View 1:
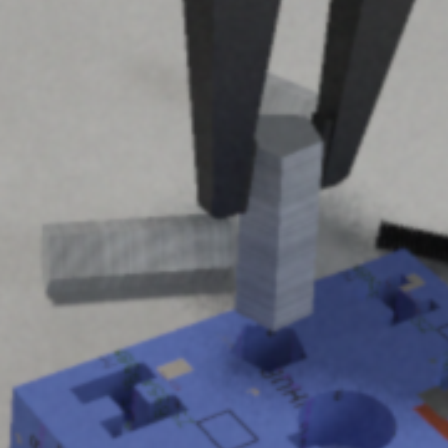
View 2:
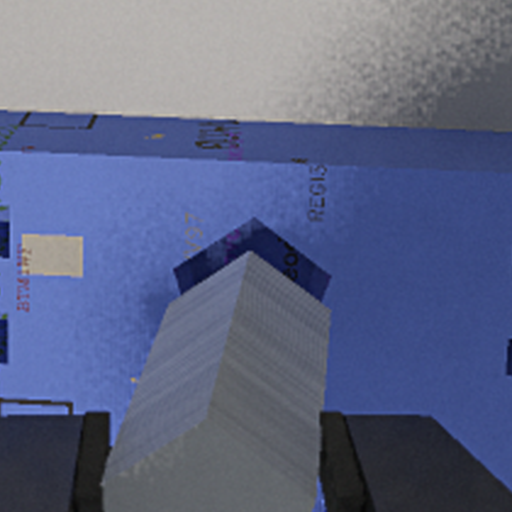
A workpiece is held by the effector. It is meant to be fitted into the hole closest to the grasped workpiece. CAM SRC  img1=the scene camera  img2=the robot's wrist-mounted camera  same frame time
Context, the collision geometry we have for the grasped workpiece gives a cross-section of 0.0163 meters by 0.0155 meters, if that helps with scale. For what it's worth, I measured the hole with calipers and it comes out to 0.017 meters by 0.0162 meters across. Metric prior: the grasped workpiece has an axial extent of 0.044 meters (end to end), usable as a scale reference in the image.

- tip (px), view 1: (273, 304)
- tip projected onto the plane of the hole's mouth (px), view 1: (268, 347)
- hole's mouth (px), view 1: (268, 347)
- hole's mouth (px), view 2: (251, 297)
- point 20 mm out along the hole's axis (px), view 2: (250, 362)
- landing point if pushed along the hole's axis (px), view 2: (249, 297)
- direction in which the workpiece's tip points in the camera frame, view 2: [0.12, -0.19, 0.97]
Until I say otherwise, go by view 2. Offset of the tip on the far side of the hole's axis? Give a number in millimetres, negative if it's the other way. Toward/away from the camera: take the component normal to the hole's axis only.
0.1
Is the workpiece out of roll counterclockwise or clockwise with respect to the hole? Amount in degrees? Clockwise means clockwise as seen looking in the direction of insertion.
2° counterclockwise
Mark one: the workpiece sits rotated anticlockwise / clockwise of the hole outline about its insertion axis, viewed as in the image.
anticlockwise
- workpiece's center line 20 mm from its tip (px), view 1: (277, 228)
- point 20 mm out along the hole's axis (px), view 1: (277, 270)
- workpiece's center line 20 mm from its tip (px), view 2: (232, 407)
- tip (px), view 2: (249, 332)
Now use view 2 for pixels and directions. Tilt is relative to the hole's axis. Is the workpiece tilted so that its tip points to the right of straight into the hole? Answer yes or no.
yes
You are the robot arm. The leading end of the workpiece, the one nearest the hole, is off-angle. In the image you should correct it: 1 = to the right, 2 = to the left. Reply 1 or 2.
2
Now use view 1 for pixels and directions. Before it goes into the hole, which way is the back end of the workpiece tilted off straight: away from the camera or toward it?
The back end is tilted 3° toward the camera.
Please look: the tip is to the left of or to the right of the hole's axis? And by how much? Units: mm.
0.1 mm left
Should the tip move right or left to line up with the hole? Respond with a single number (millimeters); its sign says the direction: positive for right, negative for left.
0.1
